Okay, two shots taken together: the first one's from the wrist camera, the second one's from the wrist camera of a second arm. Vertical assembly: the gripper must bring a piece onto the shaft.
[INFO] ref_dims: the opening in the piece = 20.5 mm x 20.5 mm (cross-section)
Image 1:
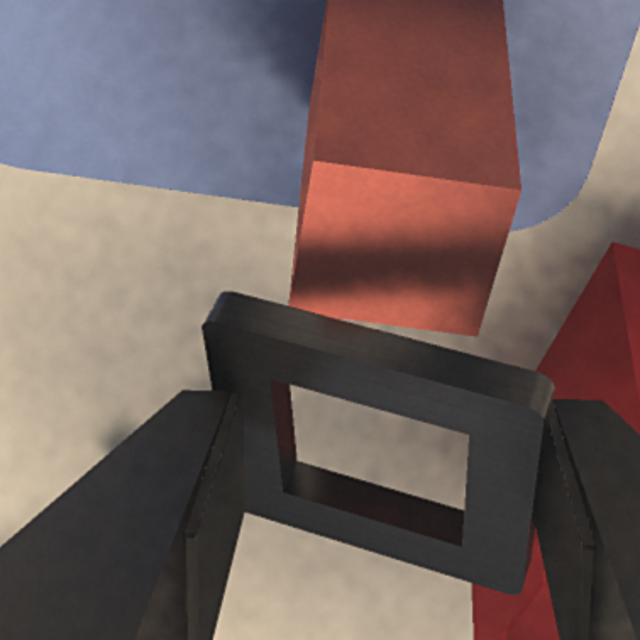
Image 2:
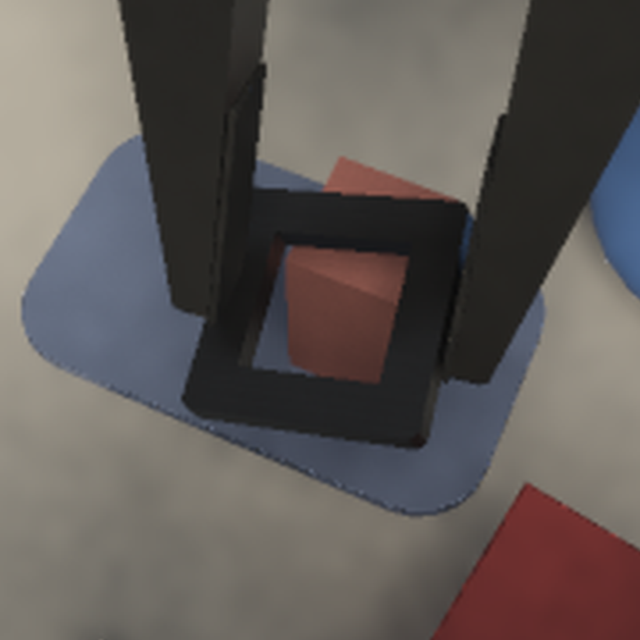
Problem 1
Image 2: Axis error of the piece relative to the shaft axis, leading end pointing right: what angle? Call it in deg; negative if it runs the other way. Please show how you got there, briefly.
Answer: Leading end at [334, 317]
10 mm back along its center line: [311, 286]
If it were straight, that would be at [335, 283]
The difference has a component of 24.3 px left
At about 7.58 px/mm, that's 24.3 / 7.58 = 3.2 mm
Its tail end leans asin(3.2 / 10) = 19° that way, so its leading end points right
=> 19
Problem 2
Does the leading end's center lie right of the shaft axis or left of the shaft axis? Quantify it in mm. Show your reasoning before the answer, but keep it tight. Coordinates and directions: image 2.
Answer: Leading end at [334, 317], shaft at [375, 230]
Gap along the axis ≈ 6.9 mm
Pushed straight on, it lands at [334, 339]
Its miss has a component of 35.2 px left
Scale that way ≈ 6.9 px/mm
Offset = 35.2 / 6.9 = 5.1 mm
=> 5.1 mm left
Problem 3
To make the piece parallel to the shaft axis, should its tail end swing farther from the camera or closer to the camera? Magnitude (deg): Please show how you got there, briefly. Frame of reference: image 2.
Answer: Leading end at [334, 317]
10 mm back along its center line: [311, 286]
If it were straight, that would be at [335, 283]
The difference has a component of 2.7 px closer to the camera
At about 6.7 px/mm, that's 2.7 / 6.7 = 0.4 mm
Its tail end leans asin(0.4 / 10) = 2° that way, so its leading end points farther from the camera
=> 2° farther
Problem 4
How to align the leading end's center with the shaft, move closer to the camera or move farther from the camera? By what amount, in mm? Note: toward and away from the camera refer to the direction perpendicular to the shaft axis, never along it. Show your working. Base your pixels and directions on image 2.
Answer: Image 2: leading end at [334, 317], shaft at [375, 230]
Image 1: leading end at [383, 432], shaft at [399, 253]
Let g be the gap along the axis, d the offset away from image 2's camera, and s the offset to the right in image 2
s ≈ -5.1 mm
In image 2 it looks -12.3 mm out along the axis: 0.51 g + 0.86 d + 0.02 s = -12.3
In image 1 it looks 18.7 mm out along the axis: 0.67 g - 0.73 d - 0.14 s = 18.7
Solving: g = 6.9 mm, d = -18.3 mm
=> 18.3 mm farther
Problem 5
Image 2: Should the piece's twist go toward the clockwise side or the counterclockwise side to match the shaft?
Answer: clockwise
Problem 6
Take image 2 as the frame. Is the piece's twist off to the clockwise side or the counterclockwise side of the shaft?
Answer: counterclockwise
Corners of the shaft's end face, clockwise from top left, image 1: [313, 160], [521, 190], [477, 337], [287, 311]
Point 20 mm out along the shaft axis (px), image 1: [397, 405]
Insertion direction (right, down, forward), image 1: [0.04, -0.64, 0.77]
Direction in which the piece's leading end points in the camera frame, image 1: [0.35, -0.68, 0.65]
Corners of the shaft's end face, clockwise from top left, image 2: [340, 155], [462, 201], [412, 310], [285, 260]
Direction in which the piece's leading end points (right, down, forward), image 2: [0.34, 0.49, 0.80]
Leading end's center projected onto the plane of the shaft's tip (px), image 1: [384, 383]
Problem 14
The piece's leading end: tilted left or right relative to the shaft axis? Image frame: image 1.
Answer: Right
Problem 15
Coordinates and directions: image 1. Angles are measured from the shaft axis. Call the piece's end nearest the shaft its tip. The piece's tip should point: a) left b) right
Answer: a
